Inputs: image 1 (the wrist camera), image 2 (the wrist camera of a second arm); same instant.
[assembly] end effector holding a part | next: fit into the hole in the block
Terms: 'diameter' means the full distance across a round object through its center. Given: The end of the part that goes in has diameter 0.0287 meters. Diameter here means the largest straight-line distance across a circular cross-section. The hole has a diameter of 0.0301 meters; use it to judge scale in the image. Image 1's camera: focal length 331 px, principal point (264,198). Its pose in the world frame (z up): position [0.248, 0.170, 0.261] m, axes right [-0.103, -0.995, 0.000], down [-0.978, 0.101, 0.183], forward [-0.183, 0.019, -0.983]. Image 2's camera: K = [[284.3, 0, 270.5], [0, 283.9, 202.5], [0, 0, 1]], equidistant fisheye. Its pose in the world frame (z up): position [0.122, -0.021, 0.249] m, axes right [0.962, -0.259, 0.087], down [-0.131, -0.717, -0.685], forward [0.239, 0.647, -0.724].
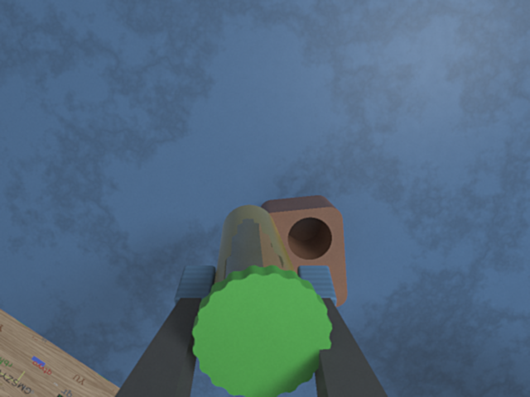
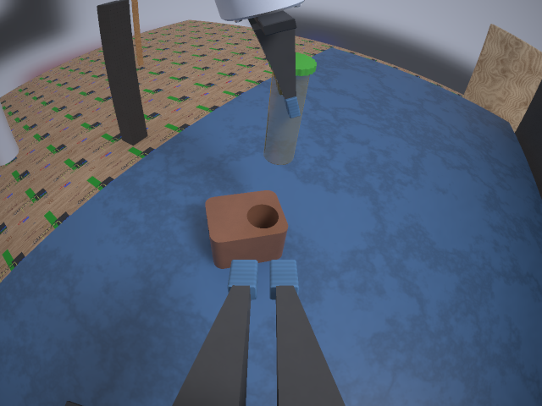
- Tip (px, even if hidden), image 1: (248,230)
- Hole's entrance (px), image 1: (309,238)
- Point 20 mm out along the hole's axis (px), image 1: (314,248)
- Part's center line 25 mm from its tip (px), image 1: (250,245)
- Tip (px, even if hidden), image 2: (278,155)
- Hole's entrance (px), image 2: (262,216)
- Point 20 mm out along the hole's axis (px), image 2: (264,201)
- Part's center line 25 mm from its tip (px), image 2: (281,134)
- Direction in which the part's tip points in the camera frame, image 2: [-0.09, 0.62, 0.78]
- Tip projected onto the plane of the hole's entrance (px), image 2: (274,186)
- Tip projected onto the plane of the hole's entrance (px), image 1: (251,213)

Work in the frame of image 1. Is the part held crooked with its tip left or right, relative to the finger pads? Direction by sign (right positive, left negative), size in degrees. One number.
-5

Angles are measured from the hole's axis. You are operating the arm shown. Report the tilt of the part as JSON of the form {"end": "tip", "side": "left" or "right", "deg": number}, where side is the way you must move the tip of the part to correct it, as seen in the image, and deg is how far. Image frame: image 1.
{"end": "tip", "side": "right", "deg": 5}

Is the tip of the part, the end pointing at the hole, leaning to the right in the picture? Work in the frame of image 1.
No

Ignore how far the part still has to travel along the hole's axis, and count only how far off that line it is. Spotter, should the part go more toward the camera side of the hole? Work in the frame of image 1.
No

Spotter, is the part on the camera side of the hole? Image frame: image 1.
Yes

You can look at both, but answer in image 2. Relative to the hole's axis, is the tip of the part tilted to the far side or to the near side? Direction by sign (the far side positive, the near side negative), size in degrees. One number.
+5

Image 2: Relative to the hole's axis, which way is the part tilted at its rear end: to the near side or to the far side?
Near side

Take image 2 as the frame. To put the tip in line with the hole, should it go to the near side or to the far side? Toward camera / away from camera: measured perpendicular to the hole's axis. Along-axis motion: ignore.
Near side
